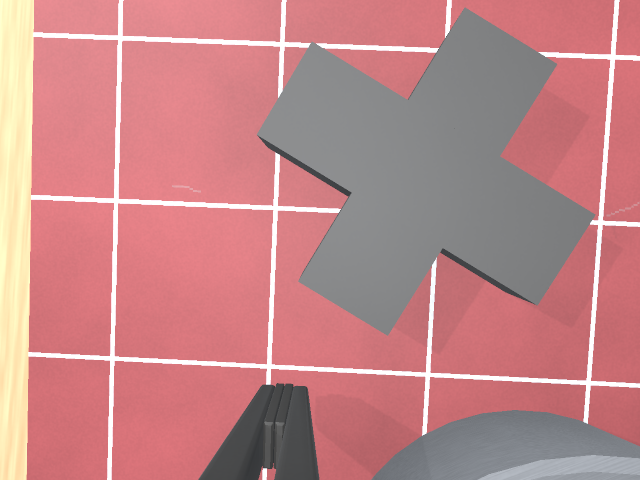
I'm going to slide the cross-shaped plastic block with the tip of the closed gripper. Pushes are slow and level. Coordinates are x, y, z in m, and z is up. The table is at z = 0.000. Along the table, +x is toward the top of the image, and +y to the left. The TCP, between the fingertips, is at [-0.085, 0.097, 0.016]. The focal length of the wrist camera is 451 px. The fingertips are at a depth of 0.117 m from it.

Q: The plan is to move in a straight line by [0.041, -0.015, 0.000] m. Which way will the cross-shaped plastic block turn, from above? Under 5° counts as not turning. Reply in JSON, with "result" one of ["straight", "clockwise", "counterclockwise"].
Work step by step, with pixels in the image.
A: The push goes from [284, 401] to [343, 244].
In the image, it goes mostly up.
The center of mass is at [417, 178]. Projected to the push's height, it's at [422, 176].
The push's line passes left of the center of mass.
Pushing up, left of the center of mass, turns it clockwise.
Answer: {"result": "clockwise"}

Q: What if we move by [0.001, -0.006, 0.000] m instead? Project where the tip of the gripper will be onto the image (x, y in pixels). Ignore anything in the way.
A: [307, 397]

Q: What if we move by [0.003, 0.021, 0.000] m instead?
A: [204, 389]
